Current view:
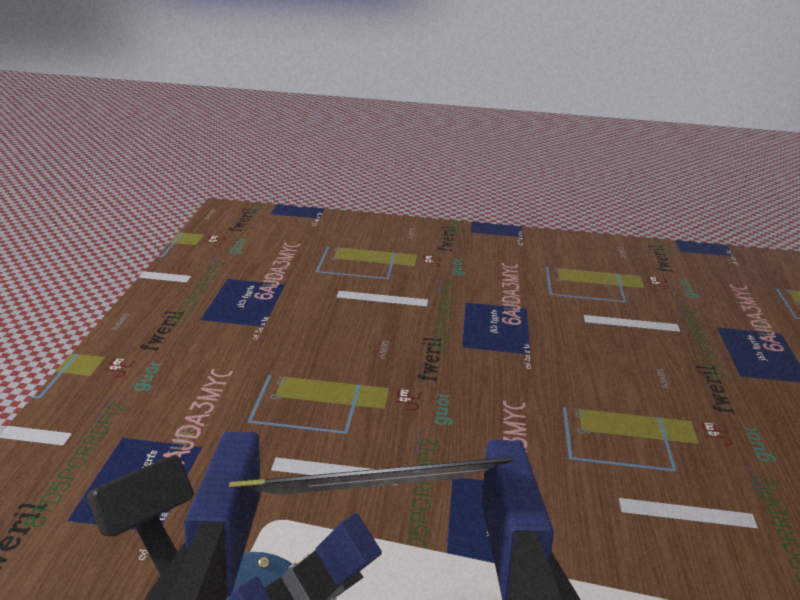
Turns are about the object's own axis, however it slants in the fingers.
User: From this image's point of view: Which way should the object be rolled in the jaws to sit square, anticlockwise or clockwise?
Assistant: Clockwise
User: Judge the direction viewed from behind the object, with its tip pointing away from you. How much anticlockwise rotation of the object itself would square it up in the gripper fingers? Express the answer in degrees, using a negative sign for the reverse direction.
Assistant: -7
